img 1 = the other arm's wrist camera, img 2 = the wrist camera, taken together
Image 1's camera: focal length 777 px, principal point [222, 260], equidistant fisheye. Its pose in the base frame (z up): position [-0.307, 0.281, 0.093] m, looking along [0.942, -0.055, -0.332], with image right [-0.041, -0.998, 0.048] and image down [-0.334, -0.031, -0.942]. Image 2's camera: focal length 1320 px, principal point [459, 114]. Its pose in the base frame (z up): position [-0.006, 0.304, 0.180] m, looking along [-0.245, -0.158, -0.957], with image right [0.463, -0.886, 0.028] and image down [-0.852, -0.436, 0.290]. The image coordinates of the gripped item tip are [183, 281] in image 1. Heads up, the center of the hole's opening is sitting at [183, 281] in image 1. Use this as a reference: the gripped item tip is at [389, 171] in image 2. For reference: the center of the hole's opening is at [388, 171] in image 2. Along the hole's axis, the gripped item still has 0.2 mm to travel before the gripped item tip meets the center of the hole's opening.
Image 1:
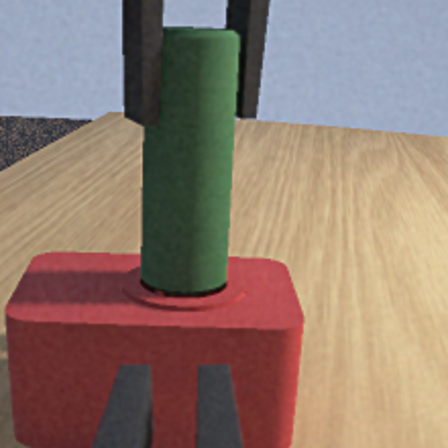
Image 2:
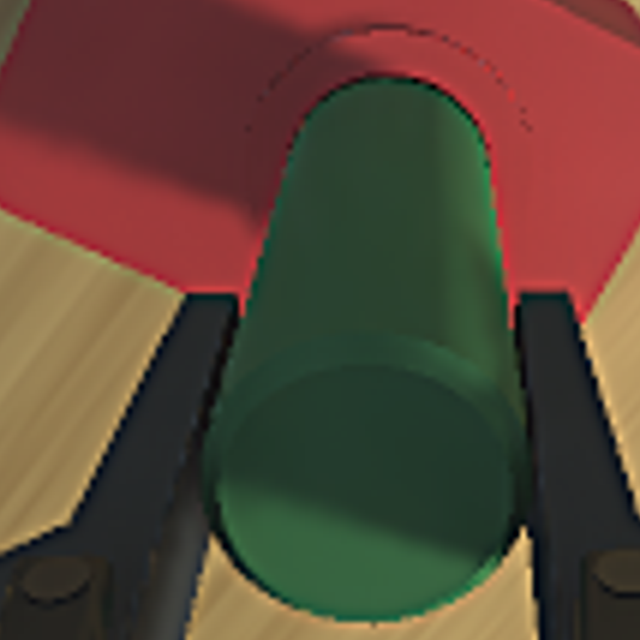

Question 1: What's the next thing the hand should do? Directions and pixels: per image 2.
It's lined up and straight, so push it straight in.
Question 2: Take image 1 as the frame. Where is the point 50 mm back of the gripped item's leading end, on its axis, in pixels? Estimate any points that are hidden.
[188, 132]
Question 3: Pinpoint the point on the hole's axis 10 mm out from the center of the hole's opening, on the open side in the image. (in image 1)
[184, 253]
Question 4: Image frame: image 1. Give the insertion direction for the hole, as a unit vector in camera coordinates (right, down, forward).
[-0.05, 0.94, 0.33]
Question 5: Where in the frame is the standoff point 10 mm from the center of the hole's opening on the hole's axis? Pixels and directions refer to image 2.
[387, 195]
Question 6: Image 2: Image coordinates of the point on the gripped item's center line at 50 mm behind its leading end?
[378, 323]
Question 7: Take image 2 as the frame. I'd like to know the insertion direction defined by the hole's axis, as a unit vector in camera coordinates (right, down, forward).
[-0.03, -0.29, 0.96]
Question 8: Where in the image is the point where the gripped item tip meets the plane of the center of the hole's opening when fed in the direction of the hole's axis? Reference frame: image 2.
[389, 170]
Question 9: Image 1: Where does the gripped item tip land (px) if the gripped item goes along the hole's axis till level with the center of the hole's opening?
[183, 281]
